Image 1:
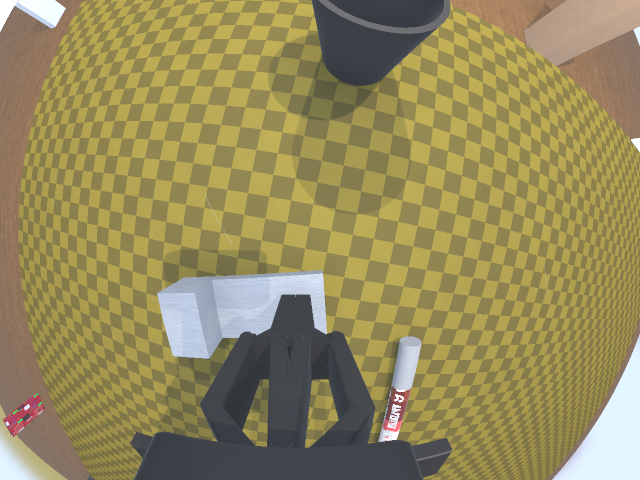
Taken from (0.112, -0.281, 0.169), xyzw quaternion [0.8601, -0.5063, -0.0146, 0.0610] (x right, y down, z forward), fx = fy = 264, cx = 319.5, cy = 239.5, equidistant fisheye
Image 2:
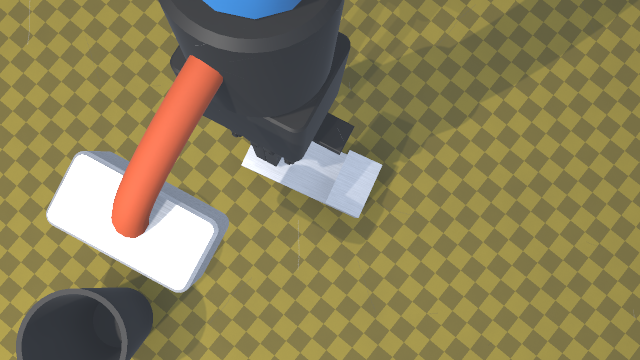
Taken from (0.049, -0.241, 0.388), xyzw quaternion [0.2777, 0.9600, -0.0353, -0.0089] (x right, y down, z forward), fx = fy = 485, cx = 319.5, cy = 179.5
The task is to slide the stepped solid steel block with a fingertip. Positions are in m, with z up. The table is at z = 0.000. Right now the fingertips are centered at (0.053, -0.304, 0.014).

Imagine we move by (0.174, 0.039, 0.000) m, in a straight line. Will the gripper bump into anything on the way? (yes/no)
yes

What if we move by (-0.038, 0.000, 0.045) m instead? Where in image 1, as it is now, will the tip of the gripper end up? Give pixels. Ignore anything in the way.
(260, 396)
